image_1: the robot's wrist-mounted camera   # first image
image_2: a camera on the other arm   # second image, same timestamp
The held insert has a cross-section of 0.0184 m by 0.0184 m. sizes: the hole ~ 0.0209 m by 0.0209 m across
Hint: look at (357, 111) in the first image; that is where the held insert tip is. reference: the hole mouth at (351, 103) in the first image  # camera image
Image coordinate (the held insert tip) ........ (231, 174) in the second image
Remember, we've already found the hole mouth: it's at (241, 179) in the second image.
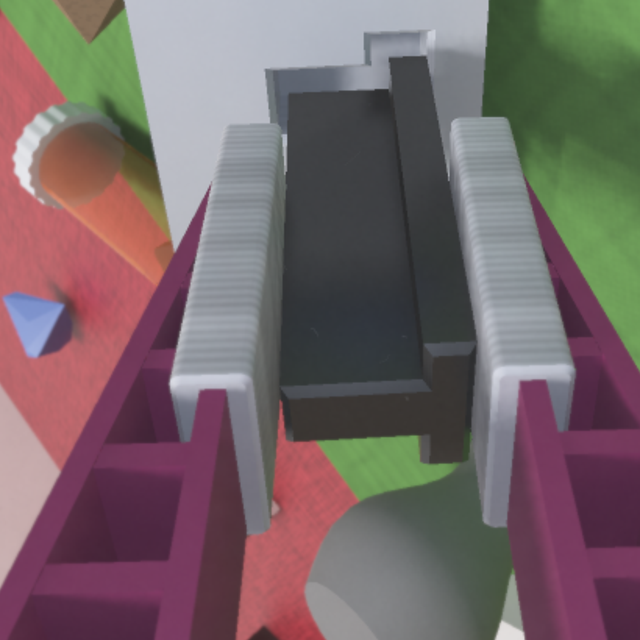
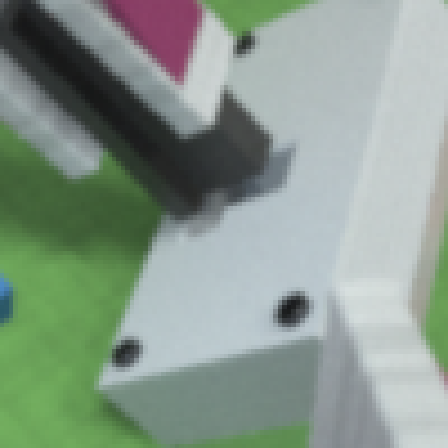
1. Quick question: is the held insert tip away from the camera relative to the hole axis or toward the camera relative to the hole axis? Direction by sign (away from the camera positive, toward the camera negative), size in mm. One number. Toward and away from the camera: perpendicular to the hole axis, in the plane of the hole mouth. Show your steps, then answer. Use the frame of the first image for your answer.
The first image: tip at (357, 111), hole at (351, 103)
The second image: tip at (231, 174), hole at (241, 179)
Let g be the gap along the axis, d the offset away from the first image's camera, and s the offset to the right in the first image
s ≈ 0.8 mm
In the first image it looks 1.2 mm out along the axis: 0.58 g + 0.81 d = 1.2
In the second image it looks 2.0 mm out along the axis: 0.88 g + 0.36 d + 0.31 s = 2.0
Solving: g = 2.0 mm, d = 0.1 mm
=> 0.1
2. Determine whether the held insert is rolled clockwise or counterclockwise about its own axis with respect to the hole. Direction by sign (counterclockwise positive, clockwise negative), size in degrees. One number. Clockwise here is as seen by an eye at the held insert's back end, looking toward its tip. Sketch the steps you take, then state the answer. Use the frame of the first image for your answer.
Across its tip, its midline runs from (296, 114) to (418, 109)
Matched to the hole, that would run from (296, 114) to (418, 109)
So it's rolled about 0°
=> 0
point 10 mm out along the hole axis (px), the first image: (353, 148)
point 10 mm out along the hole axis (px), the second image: (206, 143)
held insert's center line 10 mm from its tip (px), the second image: (196, 137)
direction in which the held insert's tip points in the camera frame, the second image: [0.68, 0.59, 0.44]
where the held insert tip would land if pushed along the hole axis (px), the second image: (238, 181)
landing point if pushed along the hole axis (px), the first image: (357, 103)
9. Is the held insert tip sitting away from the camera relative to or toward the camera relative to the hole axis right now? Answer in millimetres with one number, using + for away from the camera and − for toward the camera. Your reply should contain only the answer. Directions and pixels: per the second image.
0.6
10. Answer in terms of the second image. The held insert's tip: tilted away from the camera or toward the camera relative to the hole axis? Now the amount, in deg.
0 deg
